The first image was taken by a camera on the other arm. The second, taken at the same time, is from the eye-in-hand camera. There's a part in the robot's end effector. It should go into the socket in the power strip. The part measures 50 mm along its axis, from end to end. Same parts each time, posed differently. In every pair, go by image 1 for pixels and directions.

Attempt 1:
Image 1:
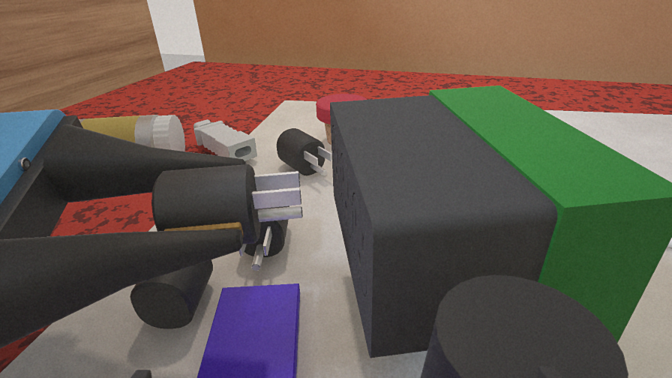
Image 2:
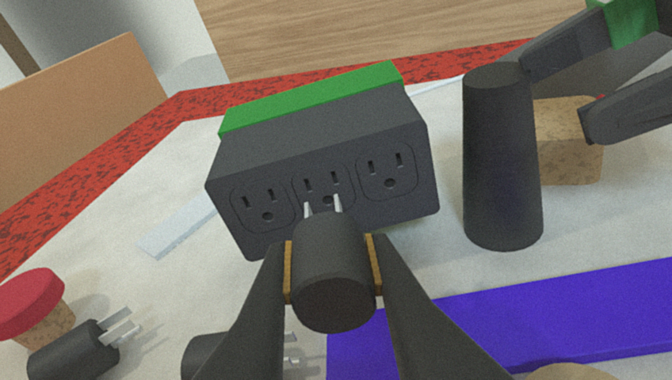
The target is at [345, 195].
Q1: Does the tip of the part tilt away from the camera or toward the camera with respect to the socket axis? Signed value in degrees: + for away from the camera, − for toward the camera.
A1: 0

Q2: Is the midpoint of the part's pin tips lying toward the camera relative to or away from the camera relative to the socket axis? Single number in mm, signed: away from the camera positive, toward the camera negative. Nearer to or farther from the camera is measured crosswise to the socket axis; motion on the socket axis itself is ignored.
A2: 0.0

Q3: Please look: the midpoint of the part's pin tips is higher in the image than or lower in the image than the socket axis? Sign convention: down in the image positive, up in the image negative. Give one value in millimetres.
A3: 0.0
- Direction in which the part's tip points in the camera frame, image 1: [0.99, -0.09, 0.09]
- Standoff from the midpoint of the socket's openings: 17.1 mm

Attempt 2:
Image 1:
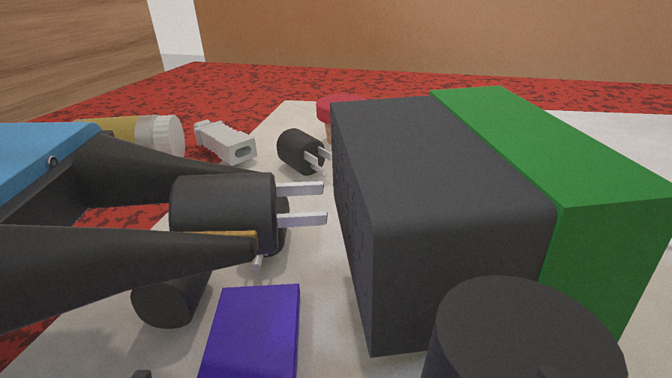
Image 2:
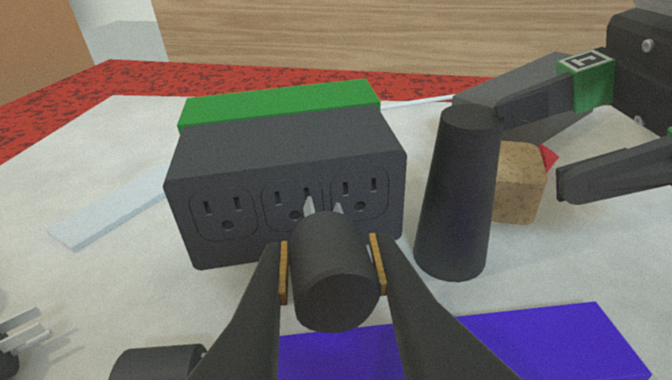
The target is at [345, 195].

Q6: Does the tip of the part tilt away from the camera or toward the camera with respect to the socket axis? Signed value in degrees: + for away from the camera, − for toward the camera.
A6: 3

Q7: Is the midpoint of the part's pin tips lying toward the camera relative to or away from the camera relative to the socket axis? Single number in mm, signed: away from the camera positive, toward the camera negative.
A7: -8.1

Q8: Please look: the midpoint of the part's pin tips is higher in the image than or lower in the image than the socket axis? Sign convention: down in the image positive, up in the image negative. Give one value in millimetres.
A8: 5.0
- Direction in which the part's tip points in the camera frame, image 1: [0.99, -0.05, 0.13]
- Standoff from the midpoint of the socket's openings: 9.1 mm

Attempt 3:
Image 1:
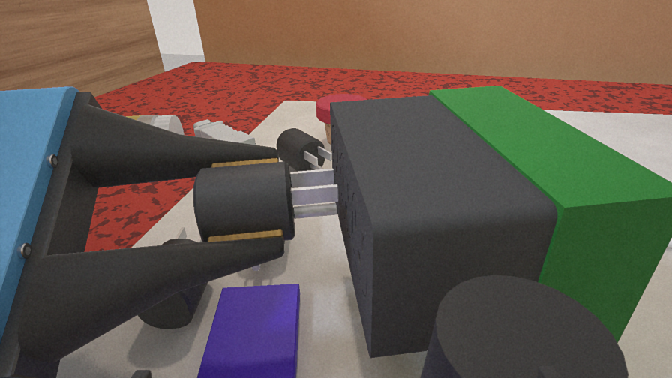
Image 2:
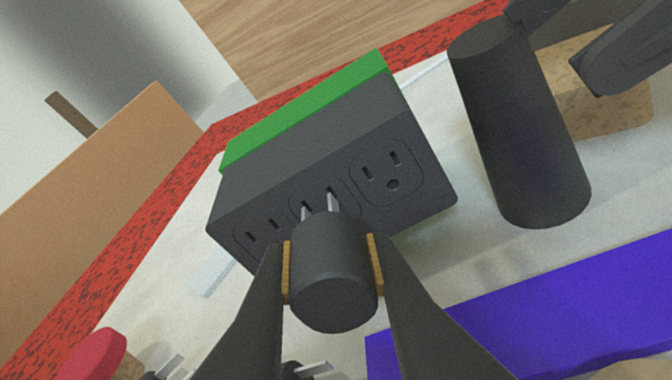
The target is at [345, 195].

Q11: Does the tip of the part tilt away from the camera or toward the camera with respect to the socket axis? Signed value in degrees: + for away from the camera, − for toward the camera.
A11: 0

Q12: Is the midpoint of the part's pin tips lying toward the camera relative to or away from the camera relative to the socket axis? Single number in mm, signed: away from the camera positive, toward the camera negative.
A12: -0.1

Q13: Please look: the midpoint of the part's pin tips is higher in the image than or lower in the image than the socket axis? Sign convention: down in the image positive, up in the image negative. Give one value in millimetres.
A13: 0.0
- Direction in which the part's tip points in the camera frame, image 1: [0.99, -0.09, 0.09]
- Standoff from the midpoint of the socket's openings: 3.4 mm

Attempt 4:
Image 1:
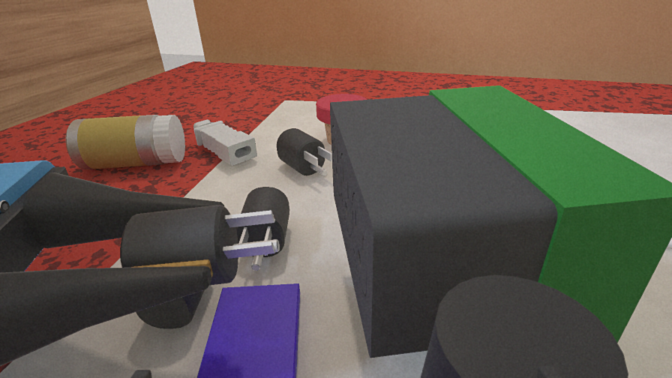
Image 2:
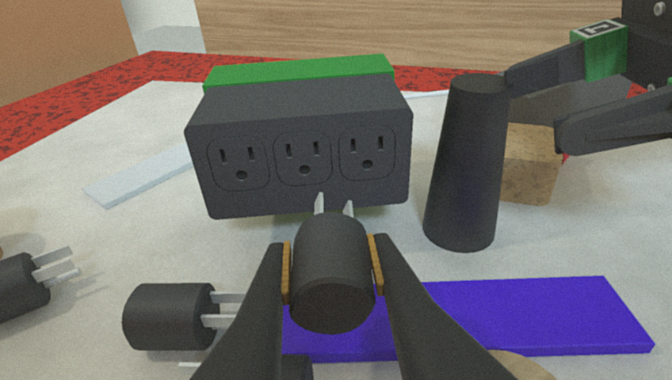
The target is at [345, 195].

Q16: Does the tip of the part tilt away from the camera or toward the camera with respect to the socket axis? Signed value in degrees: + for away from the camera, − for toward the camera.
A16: -3

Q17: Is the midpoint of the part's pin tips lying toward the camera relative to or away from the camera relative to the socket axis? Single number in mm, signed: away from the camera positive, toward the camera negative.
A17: -2.3

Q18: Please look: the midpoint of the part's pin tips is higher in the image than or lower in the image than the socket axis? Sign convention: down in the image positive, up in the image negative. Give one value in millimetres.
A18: 13.7
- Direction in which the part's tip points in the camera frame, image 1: [0.99, -0.11, 0.03]
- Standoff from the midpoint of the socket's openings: 27.7 mm
